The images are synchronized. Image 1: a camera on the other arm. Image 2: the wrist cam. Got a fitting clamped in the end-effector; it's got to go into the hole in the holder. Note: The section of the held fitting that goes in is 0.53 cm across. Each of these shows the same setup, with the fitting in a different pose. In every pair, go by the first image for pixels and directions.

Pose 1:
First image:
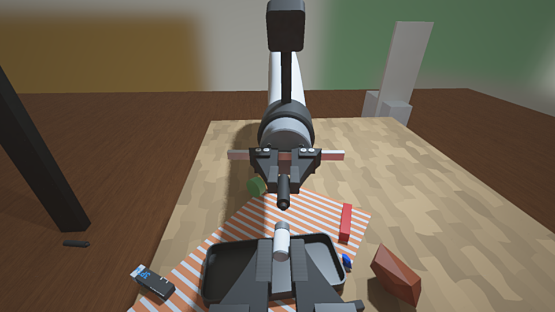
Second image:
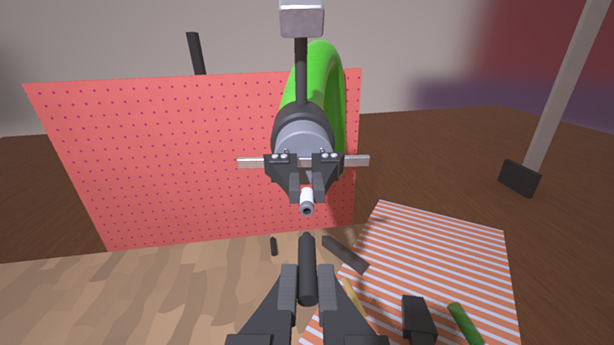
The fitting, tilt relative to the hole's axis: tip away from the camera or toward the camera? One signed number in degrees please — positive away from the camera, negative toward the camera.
-4
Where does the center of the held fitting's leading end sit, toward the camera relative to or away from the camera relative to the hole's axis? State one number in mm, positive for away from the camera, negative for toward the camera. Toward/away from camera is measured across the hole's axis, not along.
2.5
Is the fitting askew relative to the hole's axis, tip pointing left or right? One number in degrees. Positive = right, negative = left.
1
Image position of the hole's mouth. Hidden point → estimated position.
x=282, y=226
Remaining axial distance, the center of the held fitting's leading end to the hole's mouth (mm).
20.1 mm

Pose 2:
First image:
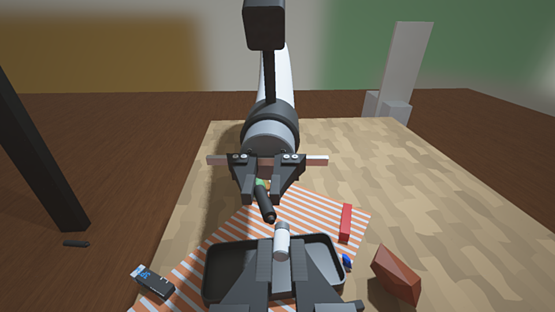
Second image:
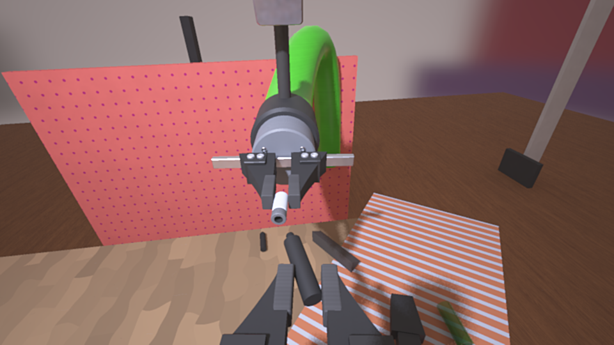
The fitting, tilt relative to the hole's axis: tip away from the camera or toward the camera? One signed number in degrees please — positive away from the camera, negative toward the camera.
-5
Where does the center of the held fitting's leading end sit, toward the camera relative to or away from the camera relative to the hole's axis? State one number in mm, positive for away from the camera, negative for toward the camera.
5.5
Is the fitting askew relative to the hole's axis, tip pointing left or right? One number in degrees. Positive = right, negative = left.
19
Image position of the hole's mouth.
x=282, y=226
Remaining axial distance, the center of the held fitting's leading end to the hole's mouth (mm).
8.4 mm

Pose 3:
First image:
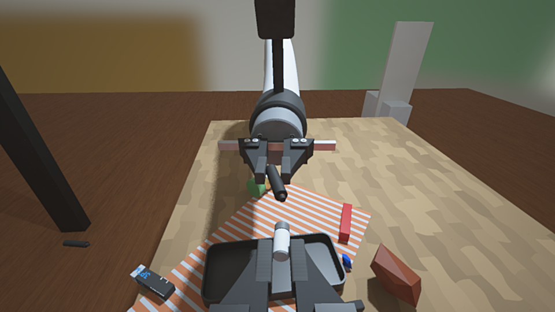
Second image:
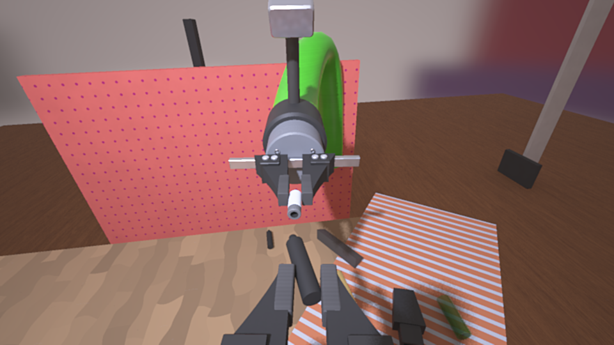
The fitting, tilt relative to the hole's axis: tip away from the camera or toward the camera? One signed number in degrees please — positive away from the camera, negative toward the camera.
1
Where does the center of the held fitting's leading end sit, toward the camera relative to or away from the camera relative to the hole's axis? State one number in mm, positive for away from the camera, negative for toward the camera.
-2.5
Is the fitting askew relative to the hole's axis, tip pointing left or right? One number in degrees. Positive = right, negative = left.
16
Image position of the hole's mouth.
x=282, y=226
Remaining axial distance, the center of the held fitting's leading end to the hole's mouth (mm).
23.9 mm

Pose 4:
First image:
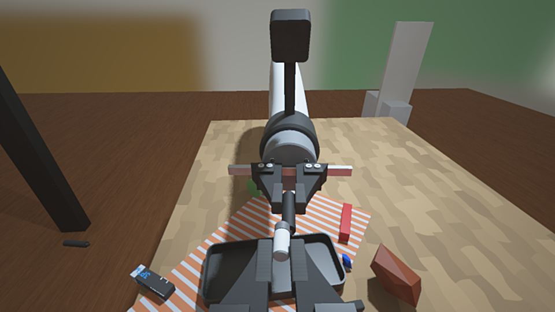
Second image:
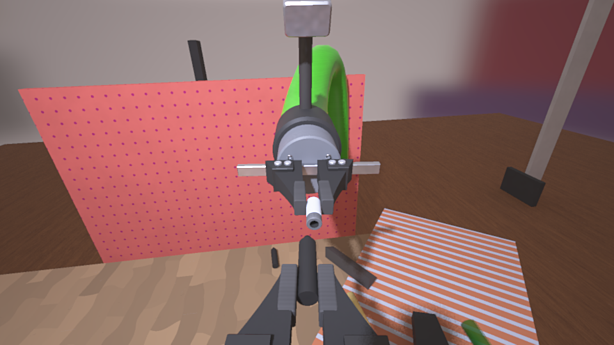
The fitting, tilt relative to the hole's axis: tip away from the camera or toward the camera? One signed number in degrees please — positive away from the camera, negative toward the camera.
1
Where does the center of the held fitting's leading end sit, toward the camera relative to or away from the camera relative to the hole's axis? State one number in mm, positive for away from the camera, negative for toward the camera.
10.5
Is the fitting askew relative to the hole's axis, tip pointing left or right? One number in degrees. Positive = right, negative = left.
0
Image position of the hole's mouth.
x=282, y=226
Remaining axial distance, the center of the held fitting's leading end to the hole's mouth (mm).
0.8 mm
